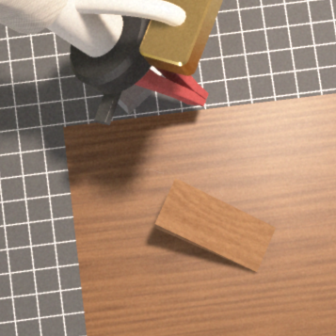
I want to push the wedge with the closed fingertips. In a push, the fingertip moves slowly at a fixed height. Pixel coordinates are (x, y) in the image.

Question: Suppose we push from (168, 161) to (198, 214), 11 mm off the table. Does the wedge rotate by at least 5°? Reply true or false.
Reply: true
